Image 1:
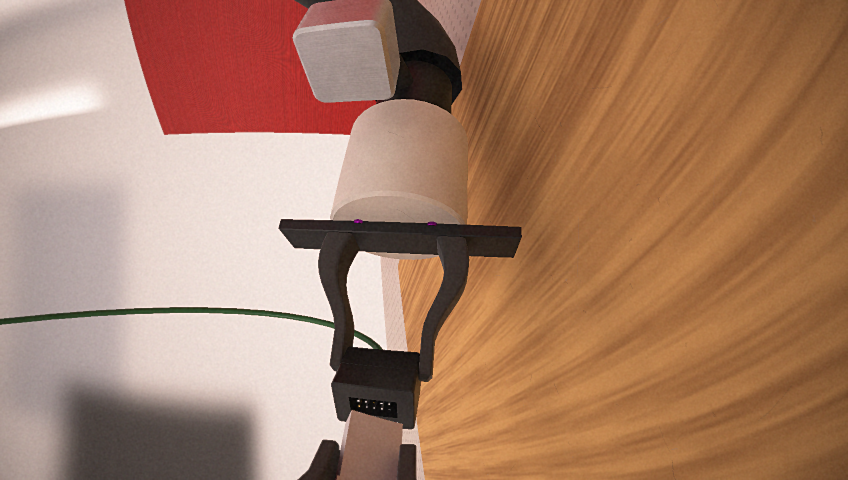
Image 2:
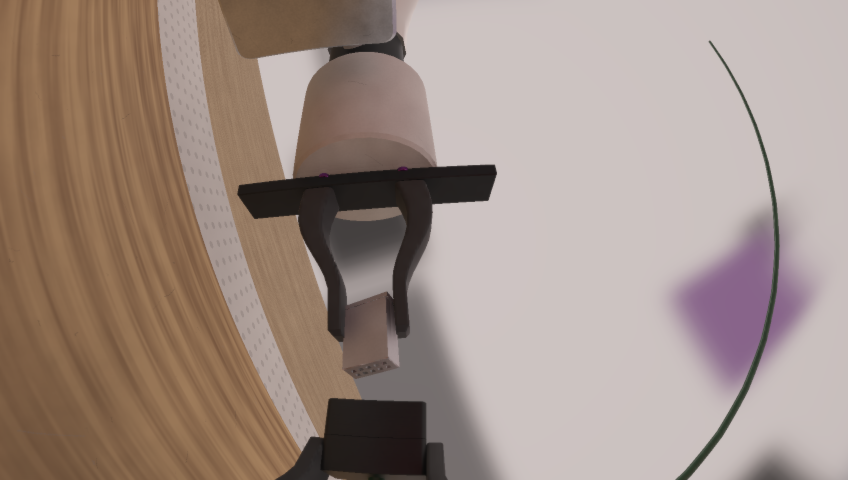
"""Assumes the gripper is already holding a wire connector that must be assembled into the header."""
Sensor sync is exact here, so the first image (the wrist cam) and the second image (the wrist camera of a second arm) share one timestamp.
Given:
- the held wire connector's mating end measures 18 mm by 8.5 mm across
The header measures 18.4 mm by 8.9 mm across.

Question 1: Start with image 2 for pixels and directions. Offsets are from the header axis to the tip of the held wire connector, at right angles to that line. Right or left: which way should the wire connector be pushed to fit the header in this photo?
It should be pushed to the right.
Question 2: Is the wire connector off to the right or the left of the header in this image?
The left
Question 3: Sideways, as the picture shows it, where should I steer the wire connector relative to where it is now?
Further right
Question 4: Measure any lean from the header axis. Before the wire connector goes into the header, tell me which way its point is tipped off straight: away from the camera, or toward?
Toward
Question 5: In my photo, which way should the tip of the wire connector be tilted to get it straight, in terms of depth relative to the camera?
Away from the camera
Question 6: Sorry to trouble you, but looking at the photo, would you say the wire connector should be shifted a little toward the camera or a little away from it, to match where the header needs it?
away
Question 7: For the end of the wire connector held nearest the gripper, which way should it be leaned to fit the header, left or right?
right
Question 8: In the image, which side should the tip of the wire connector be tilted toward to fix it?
Left
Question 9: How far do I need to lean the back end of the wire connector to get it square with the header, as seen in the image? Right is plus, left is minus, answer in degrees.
5°
